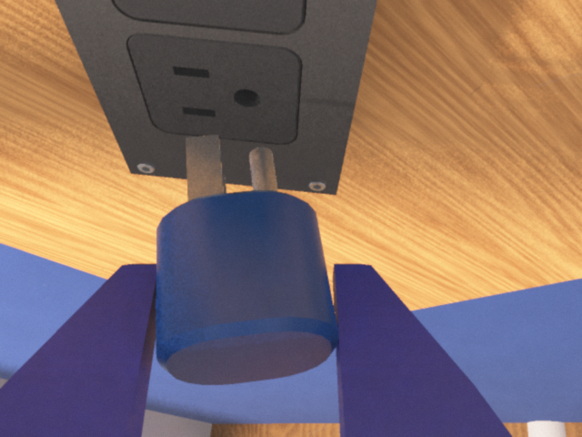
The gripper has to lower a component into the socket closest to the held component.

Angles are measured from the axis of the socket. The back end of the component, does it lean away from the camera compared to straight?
No
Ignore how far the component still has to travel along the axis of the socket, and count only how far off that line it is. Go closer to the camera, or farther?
Closer.
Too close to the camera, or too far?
Too far.
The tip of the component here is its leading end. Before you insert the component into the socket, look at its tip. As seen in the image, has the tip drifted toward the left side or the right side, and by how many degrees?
The left side, 12 degrees
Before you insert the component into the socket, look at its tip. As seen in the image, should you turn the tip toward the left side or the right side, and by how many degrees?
The right side, 12 degrees
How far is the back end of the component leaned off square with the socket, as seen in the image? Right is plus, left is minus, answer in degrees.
12°
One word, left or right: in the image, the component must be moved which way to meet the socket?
left
